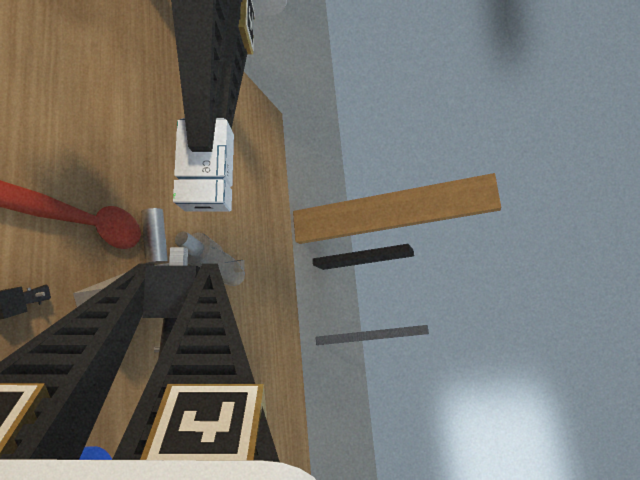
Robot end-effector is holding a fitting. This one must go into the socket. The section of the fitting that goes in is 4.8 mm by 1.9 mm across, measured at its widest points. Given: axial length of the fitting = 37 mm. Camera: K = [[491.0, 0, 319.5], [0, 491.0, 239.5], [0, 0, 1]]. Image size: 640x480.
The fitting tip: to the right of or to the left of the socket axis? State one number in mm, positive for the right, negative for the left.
-6.0
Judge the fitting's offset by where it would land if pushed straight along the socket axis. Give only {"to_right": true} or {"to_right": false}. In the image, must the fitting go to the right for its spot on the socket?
{"to_right": true}
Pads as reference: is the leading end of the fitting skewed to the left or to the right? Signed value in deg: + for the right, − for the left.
0
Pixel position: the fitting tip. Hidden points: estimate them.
(178, 247)
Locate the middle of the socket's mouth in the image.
(203, 207)
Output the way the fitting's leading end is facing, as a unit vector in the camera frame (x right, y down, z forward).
[0.00, -0.99, 0.16]
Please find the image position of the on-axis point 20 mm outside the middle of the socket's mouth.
(200, 281)
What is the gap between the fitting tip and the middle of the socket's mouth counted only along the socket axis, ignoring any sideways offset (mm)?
11.3 mm
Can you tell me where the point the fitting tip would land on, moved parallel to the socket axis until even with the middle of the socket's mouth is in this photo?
(180, 206)
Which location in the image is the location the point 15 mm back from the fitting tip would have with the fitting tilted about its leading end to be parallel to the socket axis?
(175, 305)
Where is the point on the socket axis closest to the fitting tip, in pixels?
(201, 248)
